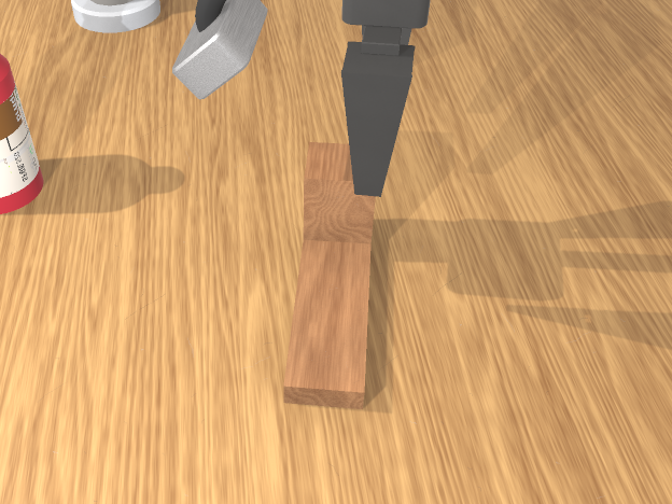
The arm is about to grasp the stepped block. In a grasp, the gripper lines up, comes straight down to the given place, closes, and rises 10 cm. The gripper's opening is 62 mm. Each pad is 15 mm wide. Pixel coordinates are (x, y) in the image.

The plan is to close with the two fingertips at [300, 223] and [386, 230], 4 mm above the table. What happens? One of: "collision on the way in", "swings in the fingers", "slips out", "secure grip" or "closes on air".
secure grip
